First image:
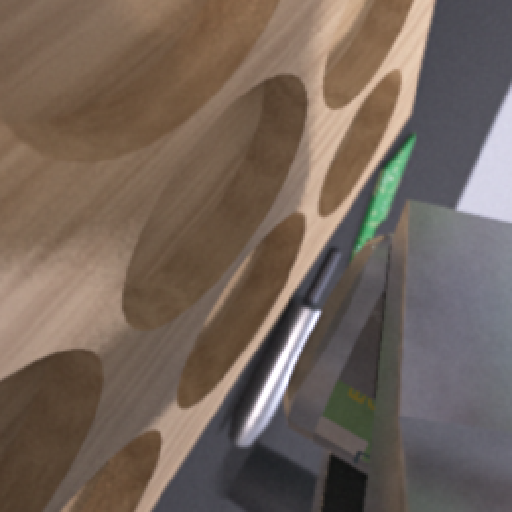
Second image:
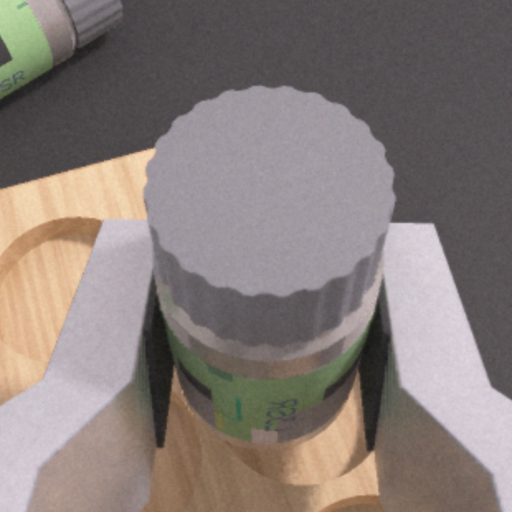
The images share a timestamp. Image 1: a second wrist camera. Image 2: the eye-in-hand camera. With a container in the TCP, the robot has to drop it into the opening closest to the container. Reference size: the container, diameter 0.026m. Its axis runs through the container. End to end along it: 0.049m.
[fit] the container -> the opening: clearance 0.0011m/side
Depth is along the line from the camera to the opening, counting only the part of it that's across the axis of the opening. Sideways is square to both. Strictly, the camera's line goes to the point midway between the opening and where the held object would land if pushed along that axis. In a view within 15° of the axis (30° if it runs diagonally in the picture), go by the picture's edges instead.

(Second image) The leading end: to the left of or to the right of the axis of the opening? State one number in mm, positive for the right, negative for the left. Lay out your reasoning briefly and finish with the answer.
Leading end at (266,366), opening at (300,395)
Gap along the axis ≈ 11.7 mm
Pushed straight in, it lands at (266,393)
Its miss has a component of 34.9 px to the left
Scale that way ≈ 6.25 px/mm
Offset = 34.9 / 6.25 = 5.6 mm
=> -5.6
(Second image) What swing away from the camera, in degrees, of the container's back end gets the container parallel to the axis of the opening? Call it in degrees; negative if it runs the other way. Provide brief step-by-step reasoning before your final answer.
If it were straight, the container would be seen about 21° from end-on
It's seen about 21° from end-on
Its back end leans 21 - 21 = 0°
=> 0
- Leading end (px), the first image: (331,317)
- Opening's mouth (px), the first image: (249,304)
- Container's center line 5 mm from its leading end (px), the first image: (364,335)
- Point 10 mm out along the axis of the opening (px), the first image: (311,338)
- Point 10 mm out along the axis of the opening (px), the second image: (303,372)
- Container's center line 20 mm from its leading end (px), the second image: (267,309)
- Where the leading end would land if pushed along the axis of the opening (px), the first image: (256,276)
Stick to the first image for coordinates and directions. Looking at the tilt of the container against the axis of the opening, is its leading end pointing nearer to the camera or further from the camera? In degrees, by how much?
0 deg
